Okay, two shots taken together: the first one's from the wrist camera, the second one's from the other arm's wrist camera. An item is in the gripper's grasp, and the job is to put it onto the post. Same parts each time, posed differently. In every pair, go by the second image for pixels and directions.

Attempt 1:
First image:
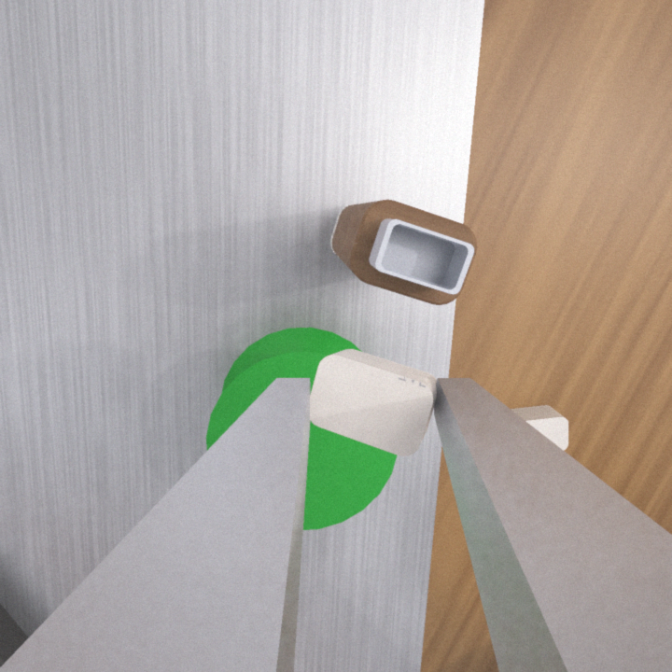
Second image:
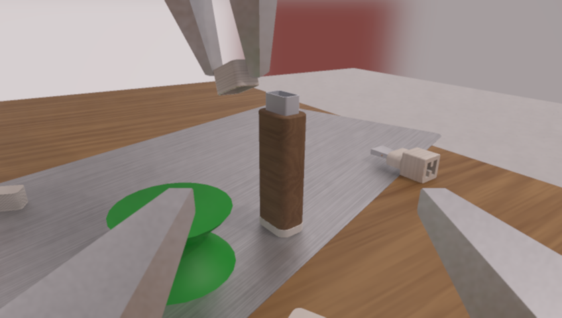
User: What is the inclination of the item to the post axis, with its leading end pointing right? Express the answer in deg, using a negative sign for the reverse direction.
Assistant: 10
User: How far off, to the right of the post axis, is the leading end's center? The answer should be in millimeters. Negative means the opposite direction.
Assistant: -22.7
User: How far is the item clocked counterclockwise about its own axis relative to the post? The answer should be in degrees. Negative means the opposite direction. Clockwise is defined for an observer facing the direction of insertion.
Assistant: 3

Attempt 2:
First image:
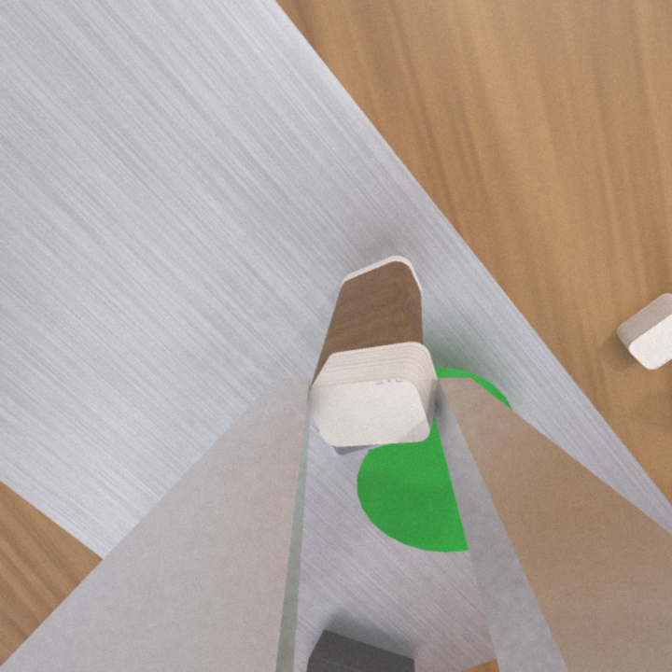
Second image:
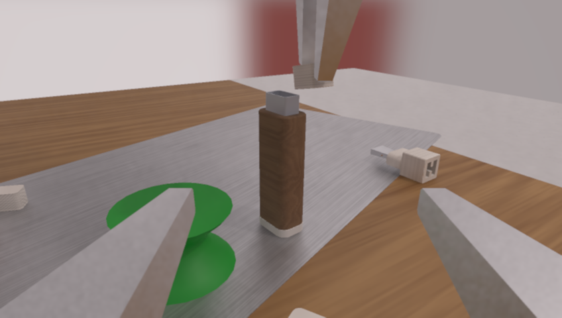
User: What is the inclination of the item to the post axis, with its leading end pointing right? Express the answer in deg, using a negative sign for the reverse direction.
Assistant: 7
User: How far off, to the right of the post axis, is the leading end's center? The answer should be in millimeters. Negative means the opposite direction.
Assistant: 16.8
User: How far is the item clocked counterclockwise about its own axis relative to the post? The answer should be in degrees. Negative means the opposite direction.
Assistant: -7

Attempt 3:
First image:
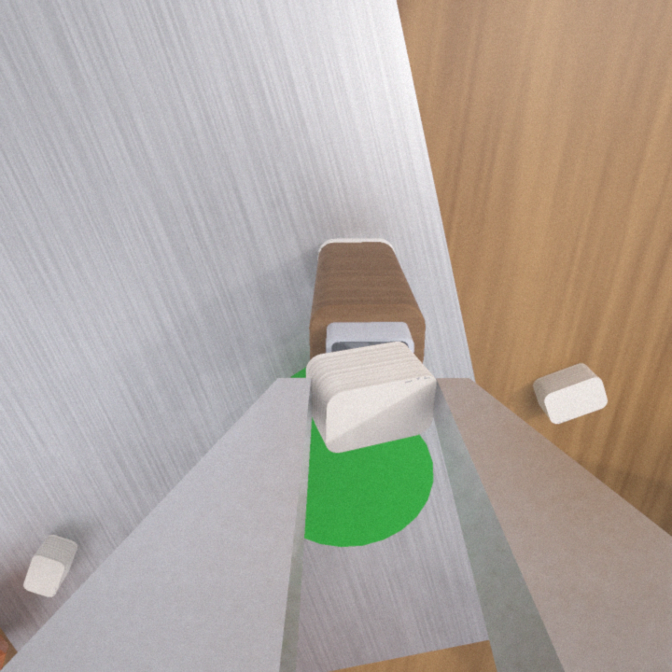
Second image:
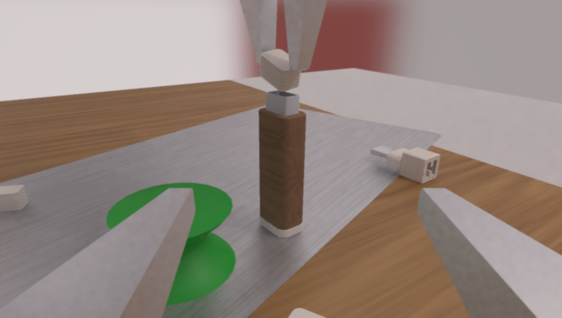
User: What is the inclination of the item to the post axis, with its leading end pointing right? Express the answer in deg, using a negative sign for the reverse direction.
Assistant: -5
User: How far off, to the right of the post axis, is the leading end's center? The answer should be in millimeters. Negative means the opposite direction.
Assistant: -1.8
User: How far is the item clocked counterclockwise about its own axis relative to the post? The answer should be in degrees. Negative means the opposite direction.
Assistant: -1
